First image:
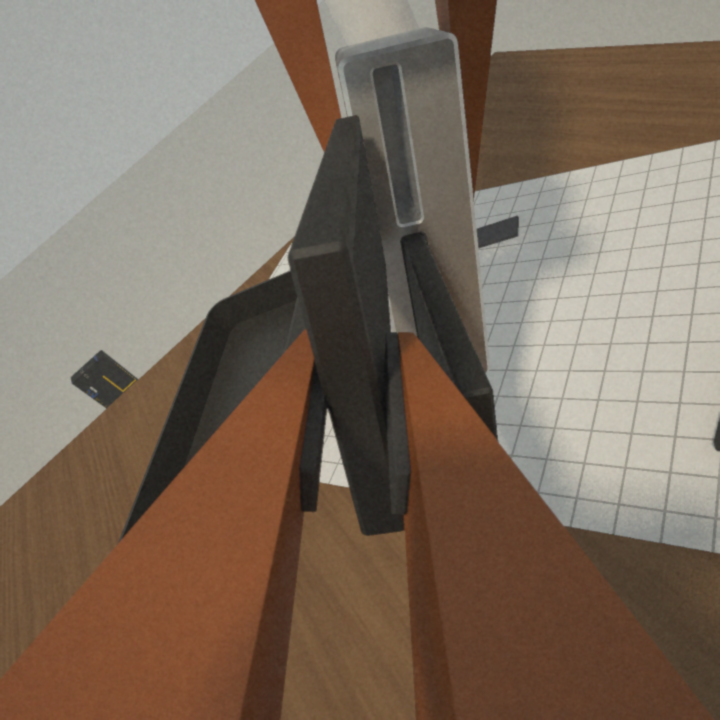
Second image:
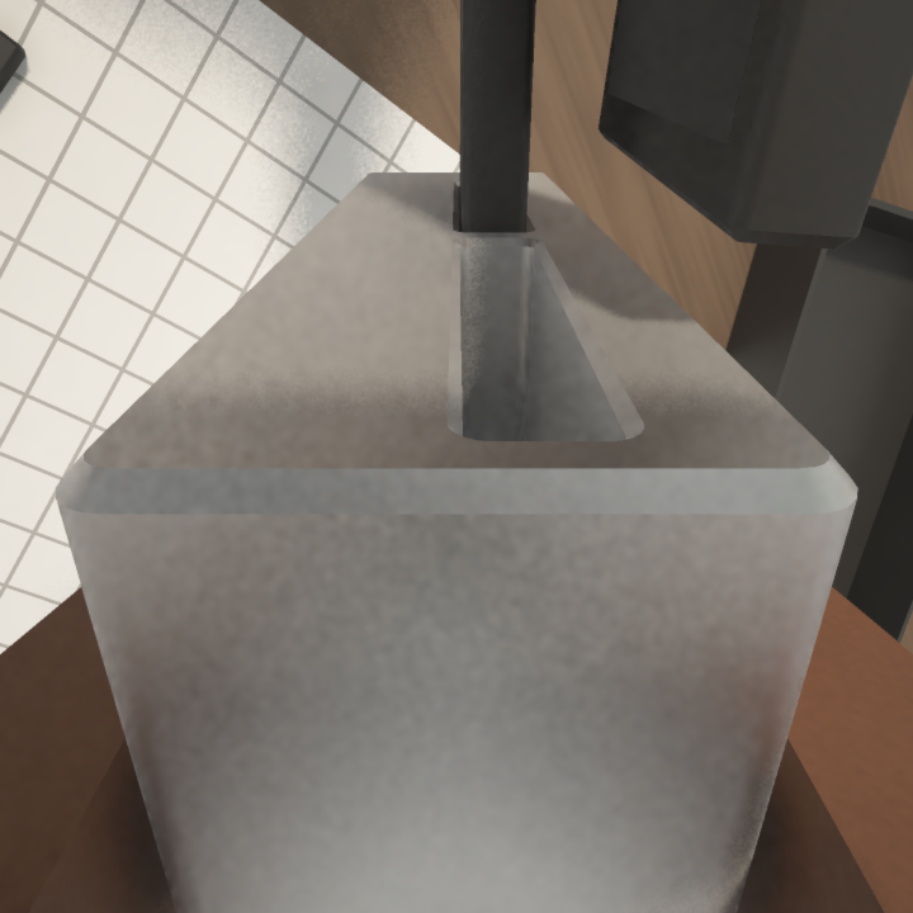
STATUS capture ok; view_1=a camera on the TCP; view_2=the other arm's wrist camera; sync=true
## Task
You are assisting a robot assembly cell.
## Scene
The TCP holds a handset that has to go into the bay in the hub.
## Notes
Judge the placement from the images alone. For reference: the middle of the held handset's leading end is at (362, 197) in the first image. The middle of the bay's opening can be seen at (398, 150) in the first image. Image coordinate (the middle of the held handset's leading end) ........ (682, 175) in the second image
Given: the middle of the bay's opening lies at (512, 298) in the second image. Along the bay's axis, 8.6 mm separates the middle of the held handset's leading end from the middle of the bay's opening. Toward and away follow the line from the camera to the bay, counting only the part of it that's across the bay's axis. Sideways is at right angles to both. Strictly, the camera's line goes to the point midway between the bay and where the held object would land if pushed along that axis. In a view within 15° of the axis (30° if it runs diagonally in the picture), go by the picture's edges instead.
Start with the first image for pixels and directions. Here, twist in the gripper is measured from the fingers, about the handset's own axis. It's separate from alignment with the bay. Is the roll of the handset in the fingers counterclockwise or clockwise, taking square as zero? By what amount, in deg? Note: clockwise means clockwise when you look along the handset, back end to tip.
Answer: Counterclockwise, 12 degrees
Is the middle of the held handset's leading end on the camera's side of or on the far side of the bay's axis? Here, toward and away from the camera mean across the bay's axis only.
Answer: Far side
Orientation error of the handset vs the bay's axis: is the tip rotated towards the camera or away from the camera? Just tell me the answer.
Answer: Away
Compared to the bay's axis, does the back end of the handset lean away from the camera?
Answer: No
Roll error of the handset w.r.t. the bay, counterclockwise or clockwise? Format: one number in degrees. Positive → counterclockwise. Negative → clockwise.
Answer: -1
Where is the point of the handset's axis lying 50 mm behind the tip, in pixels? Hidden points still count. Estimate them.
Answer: (360, 243)
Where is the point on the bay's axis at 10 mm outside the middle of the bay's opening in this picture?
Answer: (402, 157)
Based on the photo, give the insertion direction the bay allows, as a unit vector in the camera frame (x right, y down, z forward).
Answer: [-0.07, -0.54, 0.84]
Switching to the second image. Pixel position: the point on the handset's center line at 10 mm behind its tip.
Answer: (708, 49)
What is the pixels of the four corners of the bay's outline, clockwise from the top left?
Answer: (459, 239), (533, 239), (633, 434), (463, 434)
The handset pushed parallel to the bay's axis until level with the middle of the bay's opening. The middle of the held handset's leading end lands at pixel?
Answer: (669, 270)
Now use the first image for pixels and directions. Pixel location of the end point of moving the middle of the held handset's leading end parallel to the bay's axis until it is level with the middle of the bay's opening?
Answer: (360, 190)
